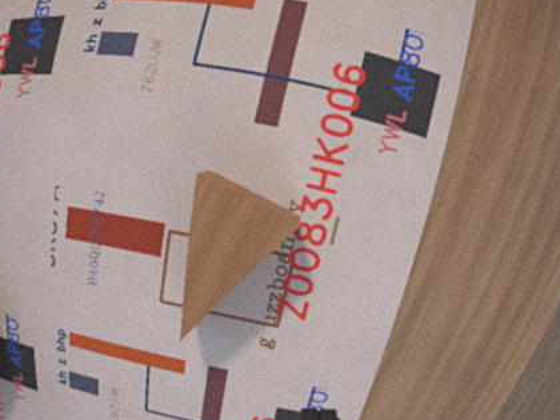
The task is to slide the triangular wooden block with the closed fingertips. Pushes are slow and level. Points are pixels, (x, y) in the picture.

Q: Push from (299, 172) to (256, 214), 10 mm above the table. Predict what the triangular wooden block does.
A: It slides along with almost no turn.
